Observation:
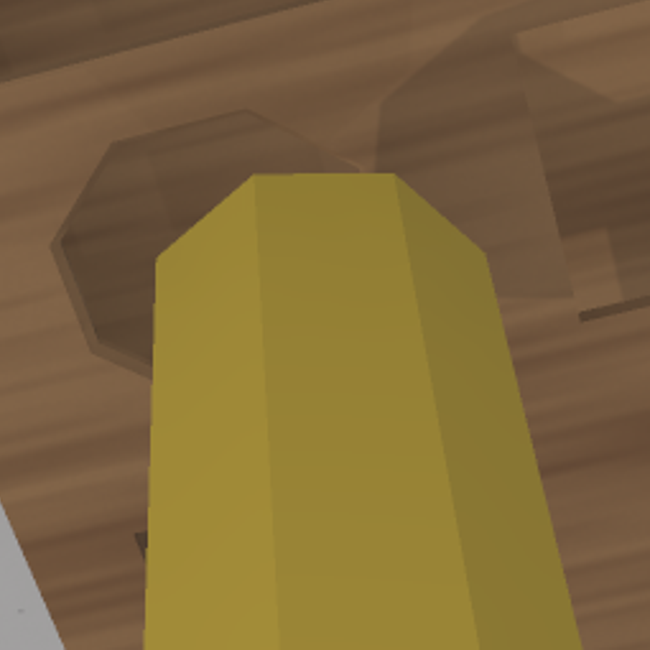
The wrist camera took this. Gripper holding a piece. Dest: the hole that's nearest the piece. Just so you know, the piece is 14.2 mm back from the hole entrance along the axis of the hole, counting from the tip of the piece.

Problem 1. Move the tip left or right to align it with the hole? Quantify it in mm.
9.7 mm left

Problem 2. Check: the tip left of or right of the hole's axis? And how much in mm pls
9.7 mm right

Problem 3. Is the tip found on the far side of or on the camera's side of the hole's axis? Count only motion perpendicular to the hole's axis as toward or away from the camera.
Camera's side

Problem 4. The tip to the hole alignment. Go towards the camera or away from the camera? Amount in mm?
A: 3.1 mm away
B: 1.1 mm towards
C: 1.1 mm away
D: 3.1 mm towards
A

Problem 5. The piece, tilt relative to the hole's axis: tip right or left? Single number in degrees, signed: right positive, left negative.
-1

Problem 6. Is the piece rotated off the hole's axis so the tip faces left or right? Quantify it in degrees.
1° left
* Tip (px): (320, 311)
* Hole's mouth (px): (226, 262)
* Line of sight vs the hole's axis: 33°
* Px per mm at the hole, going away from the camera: 7.8
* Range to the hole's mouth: 20.1 cm
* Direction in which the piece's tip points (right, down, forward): [-0.05, -0.47, 0.88]
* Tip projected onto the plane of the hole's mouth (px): (314, 235)
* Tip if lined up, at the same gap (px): (225, 339)
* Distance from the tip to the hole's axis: 10.2 mm
